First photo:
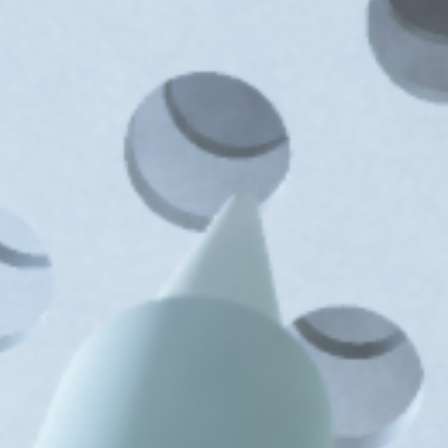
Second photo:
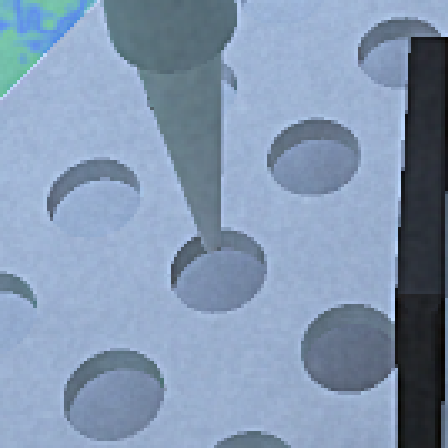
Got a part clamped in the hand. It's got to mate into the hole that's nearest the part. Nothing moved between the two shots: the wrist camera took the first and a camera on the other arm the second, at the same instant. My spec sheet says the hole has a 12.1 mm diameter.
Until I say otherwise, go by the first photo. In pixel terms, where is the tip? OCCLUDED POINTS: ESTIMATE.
(242, 206)
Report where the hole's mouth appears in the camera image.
(207, 153)
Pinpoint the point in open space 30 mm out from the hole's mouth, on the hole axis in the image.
(154, 269)
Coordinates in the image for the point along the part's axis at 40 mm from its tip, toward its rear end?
(198, 406)
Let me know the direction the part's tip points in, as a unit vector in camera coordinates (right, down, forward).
[-0.02, -0.27, 0.96]
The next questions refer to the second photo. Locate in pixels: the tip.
(211, 244)
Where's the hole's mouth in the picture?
(218, 270)
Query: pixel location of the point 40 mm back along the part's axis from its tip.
(176, 37)
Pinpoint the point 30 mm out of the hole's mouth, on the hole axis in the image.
(190, 121)
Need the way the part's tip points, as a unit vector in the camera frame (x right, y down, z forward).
[0.03, 0.73, 0.68]
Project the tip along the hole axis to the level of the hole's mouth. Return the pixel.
(221, 296)
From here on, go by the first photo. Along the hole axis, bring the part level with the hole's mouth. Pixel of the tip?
(256, 168)
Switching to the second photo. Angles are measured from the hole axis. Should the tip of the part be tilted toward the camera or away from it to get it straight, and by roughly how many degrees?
Toward the camera, 2°
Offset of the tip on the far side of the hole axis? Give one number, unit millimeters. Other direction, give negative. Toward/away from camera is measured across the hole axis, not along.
-4
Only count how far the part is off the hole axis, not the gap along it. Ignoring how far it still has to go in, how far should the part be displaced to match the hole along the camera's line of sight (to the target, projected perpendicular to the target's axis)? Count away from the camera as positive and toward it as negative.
+4 mm
